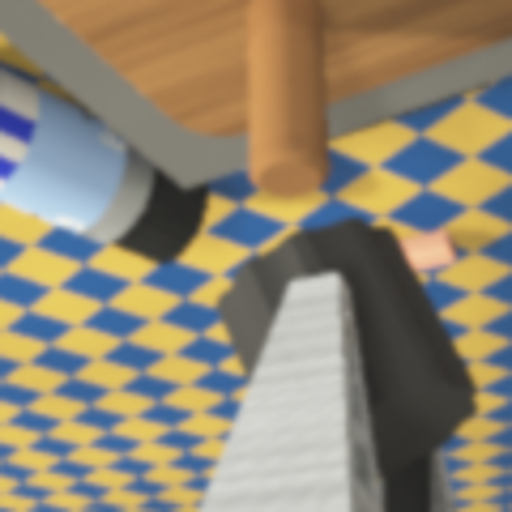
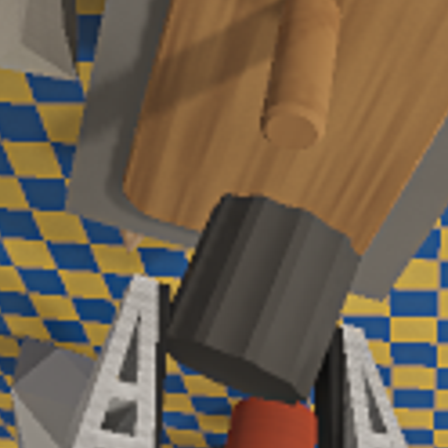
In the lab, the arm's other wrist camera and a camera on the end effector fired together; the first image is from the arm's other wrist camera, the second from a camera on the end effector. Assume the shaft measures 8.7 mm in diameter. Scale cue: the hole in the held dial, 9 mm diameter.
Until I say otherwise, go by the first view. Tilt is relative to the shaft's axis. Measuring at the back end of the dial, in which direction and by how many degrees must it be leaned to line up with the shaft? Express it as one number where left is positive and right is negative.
+20°
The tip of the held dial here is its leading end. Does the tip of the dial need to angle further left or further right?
Further right
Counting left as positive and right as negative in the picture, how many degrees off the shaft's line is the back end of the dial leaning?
-20°
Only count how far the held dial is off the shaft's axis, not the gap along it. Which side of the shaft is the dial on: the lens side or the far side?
the lens side
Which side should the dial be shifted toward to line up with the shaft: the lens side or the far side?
the far side
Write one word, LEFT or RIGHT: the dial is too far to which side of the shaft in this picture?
RIGHT
